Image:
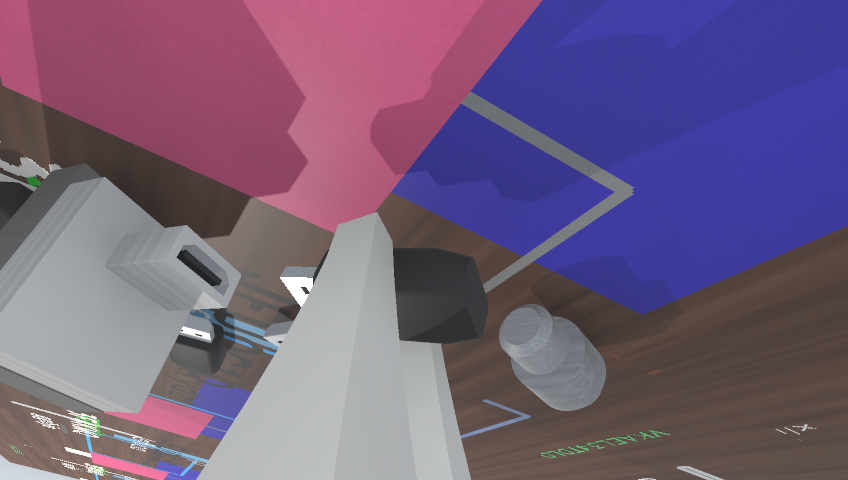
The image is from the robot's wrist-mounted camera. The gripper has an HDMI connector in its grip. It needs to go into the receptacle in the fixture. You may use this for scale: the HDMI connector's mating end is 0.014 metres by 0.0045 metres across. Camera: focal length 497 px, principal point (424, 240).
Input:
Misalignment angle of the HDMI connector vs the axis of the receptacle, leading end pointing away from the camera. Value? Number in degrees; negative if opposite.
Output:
+1

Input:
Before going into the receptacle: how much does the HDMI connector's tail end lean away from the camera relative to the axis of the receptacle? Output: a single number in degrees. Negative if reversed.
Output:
-1

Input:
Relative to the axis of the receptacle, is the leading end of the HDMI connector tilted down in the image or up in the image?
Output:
up

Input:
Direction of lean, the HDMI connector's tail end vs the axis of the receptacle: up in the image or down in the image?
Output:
down

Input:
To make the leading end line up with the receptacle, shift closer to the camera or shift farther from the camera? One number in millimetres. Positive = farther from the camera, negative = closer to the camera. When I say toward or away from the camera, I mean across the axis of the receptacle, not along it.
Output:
-4.9

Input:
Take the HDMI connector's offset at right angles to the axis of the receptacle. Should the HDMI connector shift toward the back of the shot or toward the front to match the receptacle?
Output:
Toward the front

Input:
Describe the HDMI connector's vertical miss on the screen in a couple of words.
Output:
Too far down

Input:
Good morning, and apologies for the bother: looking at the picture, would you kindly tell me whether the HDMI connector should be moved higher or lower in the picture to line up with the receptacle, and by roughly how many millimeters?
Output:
Higher, by 6.3 mm

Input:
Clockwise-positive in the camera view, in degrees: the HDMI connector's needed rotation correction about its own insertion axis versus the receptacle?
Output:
-8°

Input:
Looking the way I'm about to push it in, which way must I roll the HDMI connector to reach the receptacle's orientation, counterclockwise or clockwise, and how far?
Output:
Counterclockwise, 8°.

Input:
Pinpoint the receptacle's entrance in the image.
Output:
(206, 268)

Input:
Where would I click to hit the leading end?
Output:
(300, 291)

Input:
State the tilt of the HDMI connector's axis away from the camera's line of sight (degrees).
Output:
53°

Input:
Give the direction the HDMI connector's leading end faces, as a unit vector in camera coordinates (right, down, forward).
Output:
[-0.92, 0.01, 0.40]

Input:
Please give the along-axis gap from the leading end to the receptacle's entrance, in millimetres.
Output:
19.7 mm

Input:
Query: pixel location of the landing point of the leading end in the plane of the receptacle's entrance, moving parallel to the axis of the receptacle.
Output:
(225, 296)

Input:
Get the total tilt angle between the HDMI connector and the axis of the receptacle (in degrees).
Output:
5°
